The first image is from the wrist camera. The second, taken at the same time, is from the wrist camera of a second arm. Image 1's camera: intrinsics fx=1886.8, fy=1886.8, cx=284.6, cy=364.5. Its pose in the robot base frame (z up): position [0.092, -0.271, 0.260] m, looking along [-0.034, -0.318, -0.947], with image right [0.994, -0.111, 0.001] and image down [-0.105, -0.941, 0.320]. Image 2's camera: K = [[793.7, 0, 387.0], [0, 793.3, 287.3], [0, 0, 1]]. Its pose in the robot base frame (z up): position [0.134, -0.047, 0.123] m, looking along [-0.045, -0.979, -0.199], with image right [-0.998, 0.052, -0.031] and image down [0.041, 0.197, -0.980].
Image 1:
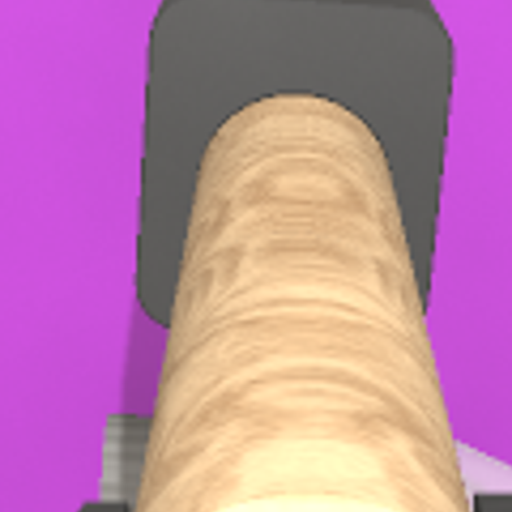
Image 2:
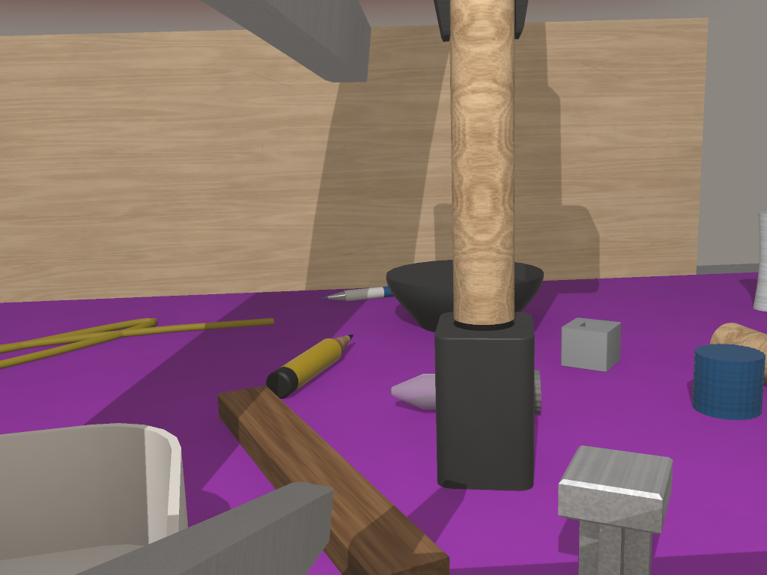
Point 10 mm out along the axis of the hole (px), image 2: (483, 295)
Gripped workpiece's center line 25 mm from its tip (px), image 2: (483, 247)
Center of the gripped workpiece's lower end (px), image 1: (294, 191)
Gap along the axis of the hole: 2.1 mm
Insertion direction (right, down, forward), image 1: [0.00, -0.32, 0.95]
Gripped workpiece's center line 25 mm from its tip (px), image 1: (295, 250)
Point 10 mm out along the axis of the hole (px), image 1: (294, 209)
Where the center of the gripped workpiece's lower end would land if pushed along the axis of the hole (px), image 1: (294, 186)
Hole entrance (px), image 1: (294, 187)
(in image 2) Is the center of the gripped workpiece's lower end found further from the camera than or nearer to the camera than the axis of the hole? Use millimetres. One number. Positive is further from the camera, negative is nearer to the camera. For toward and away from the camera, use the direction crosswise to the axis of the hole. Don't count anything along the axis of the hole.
-0.1
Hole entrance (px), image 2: (483, 323)
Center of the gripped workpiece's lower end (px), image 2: (483, 317)
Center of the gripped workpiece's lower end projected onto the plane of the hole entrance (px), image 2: (483, 323)
